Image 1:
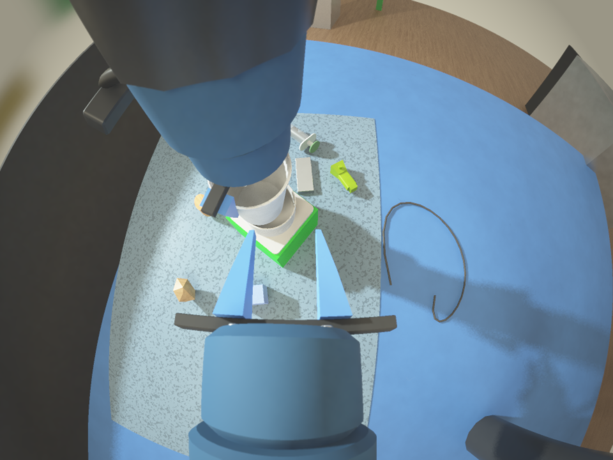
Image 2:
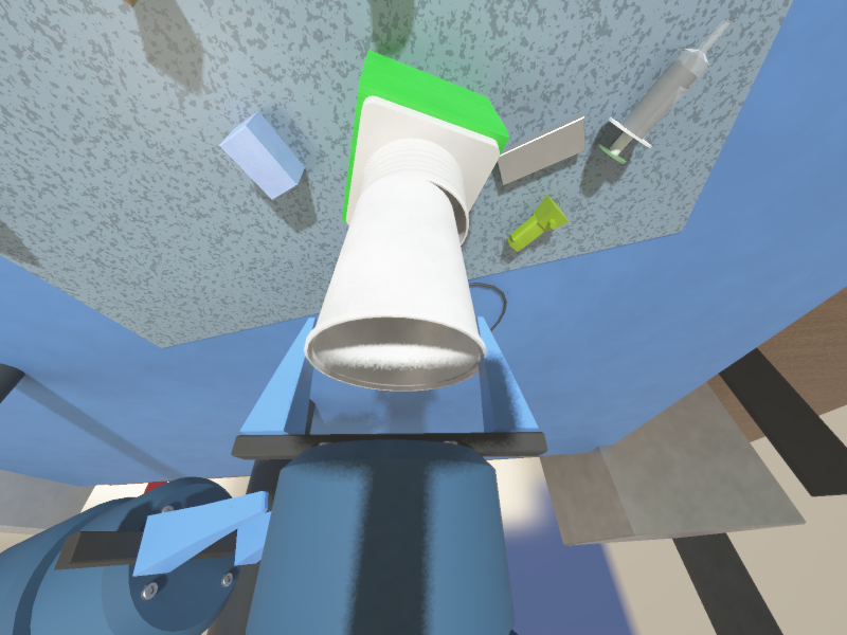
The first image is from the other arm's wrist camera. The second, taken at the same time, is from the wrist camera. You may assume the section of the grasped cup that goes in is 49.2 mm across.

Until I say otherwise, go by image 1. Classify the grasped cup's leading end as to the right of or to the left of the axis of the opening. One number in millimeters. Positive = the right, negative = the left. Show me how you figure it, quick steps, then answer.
Tip at (259,202), opening at (267,202)
Gap along the axis ≈ 1.7 mm
Pushed straight in, it lands at (259,202)
Its miss has a component of 7.6 px to the left
Scale that way ≈ 0.95 px/mm
Offset = 7.6 / 0.95 = 8.0 mm
=> -8.0
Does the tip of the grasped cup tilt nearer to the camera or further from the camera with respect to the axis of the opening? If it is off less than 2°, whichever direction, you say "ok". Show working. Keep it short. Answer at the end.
If it were straight, the grasped cup would be seen about 22° from end-on
It's seen about 21° from end-on
Its back end leans 22 - 21 = 1° nearer to the camera, so its tip points further from the camera
=> ok
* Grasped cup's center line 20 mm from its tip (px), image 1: (257,195)
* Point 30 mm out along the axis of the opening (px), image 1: (265,190)
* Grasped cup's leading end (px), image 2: (405,220)
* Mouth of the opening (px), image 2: (412,229)
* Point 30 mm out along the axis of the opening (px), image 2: (412,273)
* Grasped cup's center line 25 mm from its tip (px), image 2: (403,257)
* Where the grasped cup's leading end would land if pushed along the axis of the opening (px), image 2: (405,218)
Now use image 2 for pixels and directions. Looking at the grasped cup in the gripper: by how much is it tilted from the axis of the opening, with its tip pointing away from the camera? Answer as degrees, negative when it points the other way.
0
